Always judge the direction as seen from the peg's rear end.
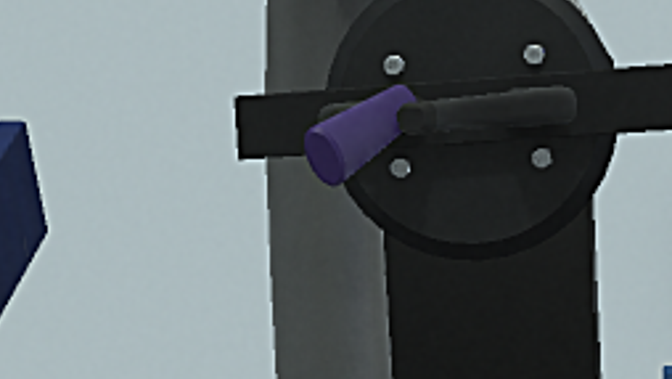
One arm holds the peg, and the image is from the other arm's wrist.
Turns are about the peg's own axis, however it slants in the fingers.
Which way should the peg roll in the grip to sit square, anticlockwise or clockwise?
Anticlockwise
